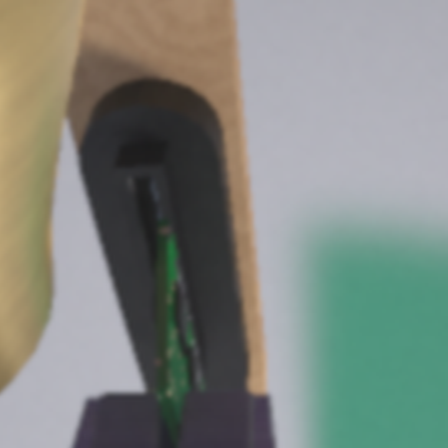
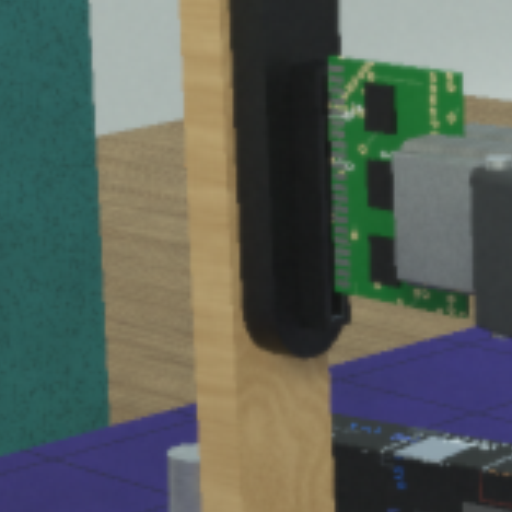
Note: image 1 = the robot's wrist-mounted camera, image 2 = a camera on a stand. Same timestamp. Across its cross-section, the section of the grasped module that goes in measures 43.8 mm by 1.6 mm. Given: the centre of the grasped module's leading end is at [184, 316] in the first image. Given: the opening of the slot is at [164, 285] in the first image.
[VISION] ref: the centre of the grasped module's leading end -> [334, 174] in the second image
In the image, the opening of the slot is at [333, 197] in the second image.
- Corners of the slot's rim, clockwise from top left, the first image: [131, 179], [150, 178], [191, 368], [176, 368]
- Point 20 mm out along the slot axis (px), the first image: [151, 382]
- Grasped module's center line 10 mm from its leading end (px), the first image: [185, 362]
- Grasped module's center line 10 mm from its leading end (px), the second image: [373, 180]
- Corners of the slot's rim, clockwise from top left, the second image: [324, 78], [334, 75], [343, 314], [333, 317]
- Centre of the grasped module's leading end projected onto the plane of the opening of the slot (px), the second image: [322, 172]
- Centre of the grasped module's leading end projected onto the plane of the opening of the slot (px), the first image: [185, 305]
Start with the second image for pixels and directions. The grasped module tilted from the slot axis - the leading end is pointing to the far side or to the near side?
Far side
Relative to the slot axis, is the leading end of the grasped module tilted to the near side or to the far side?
Far side
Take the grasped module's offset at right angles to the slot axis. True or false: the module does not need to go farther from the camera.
False
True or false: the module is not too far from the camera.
True
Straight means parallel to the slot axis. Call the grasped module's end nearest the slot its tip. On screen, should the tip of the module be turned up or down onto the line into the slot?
down
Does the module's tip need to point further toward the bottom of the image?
Yes
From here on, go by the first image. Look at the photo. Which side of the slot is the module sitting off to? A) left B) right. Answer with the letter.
B
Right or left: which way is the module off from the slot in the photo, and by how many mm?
Right, 3.9 mm
